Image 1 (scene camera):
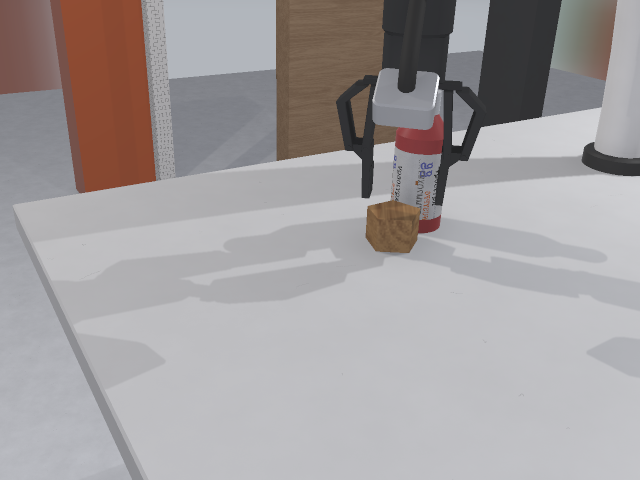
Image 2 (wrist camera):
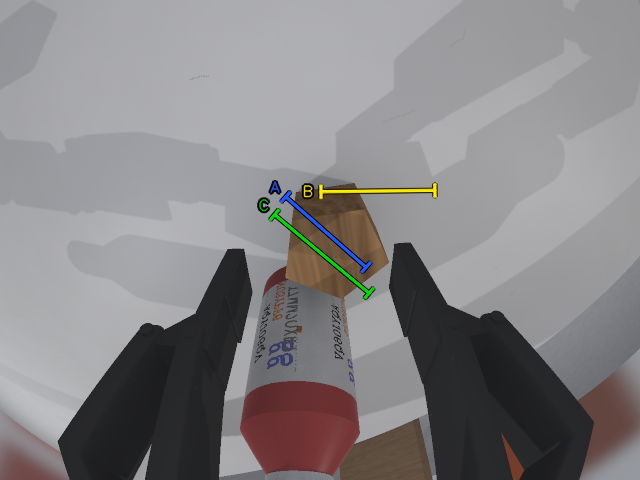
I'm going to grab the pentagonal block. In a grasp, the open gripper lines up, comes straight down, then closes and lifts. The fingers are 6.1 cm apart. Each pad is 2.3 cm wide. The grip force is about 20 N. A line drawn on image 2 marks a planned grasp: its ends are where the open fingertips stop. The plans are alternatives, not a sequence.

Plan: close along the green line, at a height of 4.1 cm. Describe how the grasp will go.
The fingers miss it, and close on air.

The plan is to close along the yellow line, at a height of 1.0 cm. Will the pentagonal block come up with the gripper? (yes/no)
no
